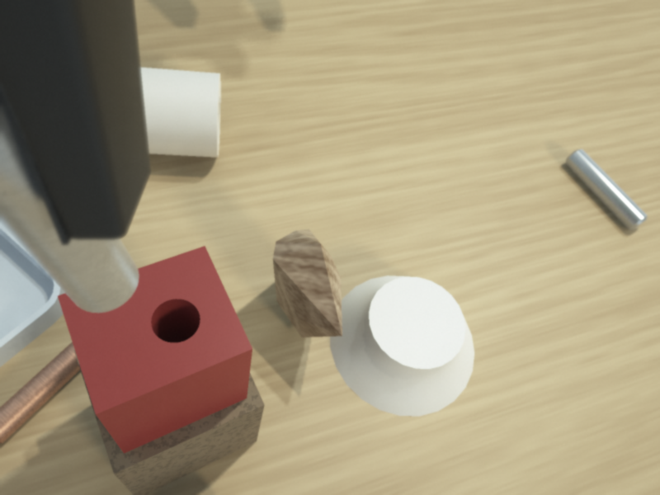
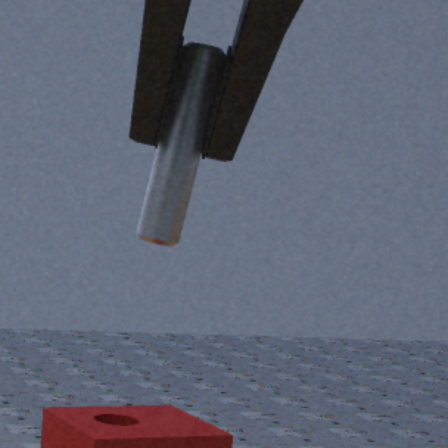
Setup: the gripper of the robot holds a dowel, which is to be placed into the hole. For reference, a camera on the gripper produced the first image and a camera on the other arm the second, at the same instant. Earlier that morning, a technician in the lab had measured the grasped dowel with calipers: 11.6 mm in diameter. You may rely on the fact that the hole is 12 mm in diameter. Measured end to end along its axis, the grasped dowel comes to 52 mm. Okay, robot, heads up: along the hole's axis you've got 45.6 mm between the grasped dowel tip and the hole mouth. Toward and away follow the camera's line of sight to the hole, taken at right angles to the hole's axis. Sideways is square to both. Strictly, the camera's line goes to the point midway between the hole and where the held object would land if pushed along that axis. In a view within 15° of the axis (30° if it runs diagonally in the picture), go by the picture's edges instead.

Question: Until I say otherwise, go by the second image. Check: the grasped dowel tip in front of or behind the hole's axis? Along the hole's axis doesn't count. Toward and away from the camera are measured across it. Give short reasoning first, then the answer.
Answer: The second image: bottom at x=156, y=242, hole at x=116, y=419
The first image: bottom at x=107, y=284, hole at x=175, y=320
Let g be the gap along the axis, d the offset away from the second image's camera, and s the offset to the right in the second image
s ≈ 6.4 mm
In the second image it looks 47.5 mm out along the axis: 0.97 g + 0.23 d = 47.5
In the first image it looks 8.2 mm out along the axis: 0.4 g - 0.87 d + 0.27 s = 8.2
Solving: g = 45.7 mm, d = 13.6 mm
Final answer: Behind
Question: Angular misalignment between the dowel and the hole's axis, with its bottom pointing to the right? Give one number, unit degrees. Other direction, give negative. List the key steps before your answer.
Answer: Bottom at x=156, y=242
50 mm back along its center line: x=203, y=54
If it were straight, that would be at x=173, y=50
The difference has a component of 30.4 px to the right
At about 3.92 px/mm, that's 30.4 / 3.92 = 7.8 mm
Its upper end leans asin(7.8 / 50) = 9° that way, so its bottom points to the left
Final answer: -9
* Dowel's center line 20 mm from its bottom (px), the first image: x=59, y=222
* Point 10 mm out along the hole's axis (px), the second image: x=119, y=382
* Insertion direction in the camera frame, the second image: [-0.06, 0.99, 0.14]
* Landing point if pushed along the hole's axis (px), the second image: x=141, y=410
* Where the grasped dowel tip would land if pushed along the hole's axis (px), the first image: x=139, y=371
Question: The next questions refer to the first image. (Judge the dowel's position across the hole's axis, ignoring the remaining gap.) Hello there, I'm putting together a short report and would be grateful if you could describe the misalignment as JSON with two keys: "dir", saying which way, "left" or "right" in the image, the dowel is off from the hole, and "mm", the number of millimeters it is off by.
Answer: {"dir": "left", "mm": 11.1}
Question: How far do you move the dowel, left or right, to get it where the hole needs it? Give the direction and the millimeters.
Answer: 11.1 mm right
